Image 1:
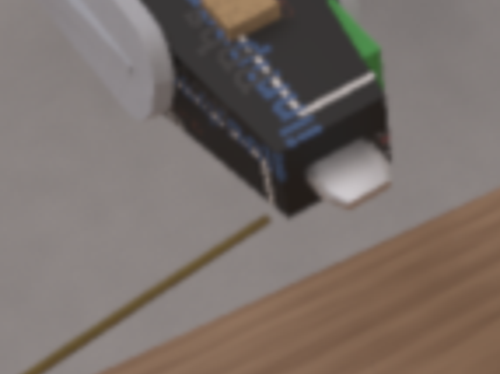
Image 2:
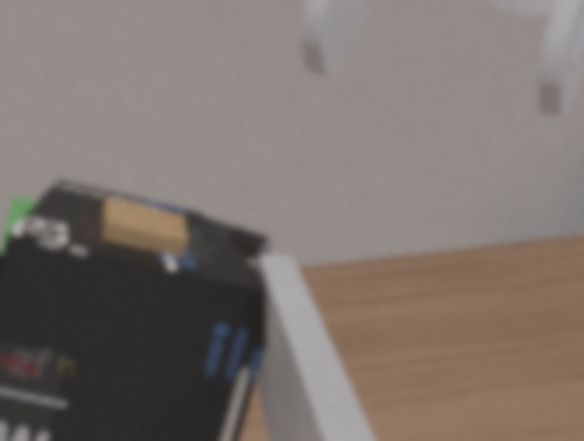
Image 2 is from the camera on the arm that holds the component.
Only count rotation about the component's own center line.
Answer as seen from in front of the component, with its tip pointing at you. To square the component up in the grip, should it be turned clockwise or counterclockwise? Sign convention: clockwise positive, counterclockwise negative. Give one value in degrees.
16
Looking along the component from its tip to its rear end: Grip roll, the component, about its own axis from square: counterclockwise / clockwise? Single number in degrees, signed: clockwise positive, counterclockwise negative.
-16
